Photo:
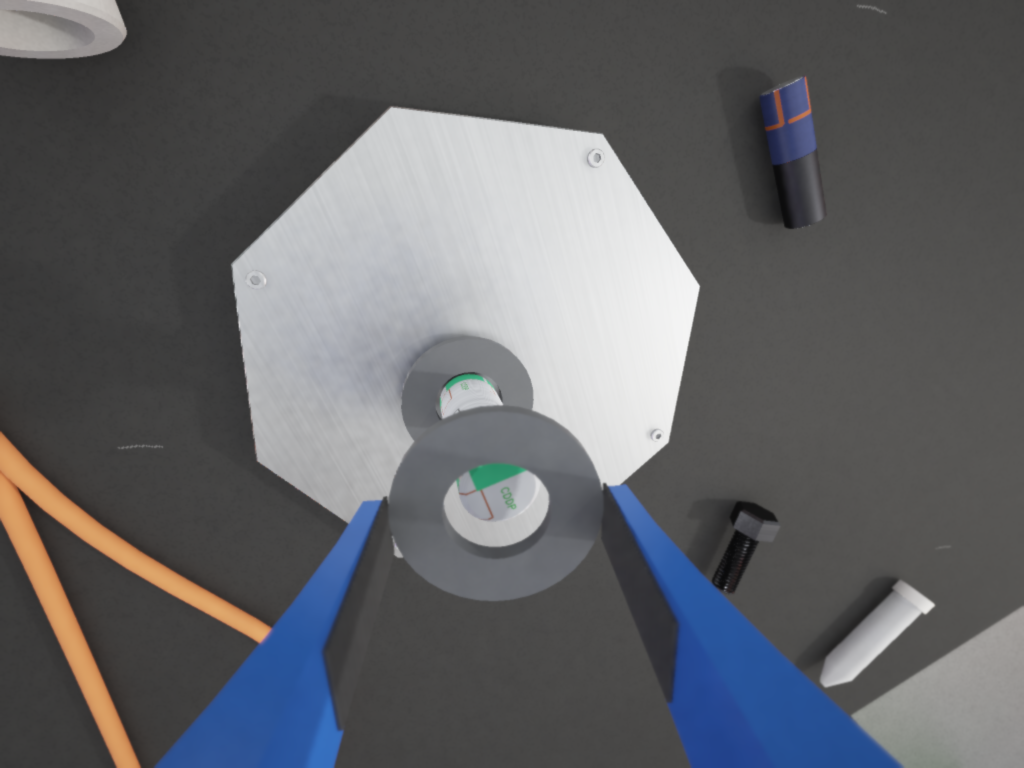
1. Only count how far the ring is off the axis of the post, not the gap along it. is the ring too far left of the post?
yes
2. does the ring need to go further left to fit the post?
no
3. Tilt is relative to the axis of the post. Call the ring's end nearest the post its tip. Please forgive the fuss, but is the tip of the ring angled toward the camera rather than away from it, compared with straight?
No
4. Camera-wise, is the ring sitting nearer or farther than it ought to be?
nearer
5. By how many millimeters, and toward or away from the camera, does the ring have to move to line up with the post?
2 mm away from the camera.
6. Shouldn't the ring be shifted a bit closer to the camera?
No
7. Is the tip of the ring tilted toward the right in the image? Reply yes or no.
yes
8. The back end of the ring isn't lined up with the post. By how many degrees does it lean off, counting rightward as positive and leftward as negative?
-8°
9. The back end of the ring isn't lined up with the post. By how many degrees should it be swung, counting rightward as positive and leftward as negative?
+8°
